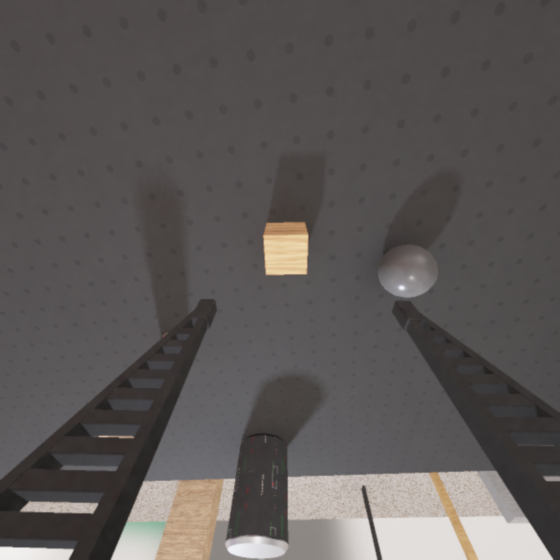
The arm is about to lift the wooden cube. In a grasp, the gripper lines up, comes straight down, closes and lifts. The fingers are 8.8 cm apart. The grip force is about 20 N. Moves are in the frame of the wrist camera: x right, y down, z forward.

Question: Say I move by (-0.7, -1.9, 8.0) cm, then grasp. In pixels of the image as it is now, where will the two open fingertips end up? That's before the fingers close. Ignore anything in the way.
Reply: (234, 271) and (337, 272)

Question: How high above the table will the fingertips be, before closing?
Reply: 0.8 cm

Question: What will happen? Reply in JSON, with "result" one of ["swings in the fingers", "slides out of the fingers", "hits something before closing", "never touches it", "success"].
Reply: {"result": "never touches it"}
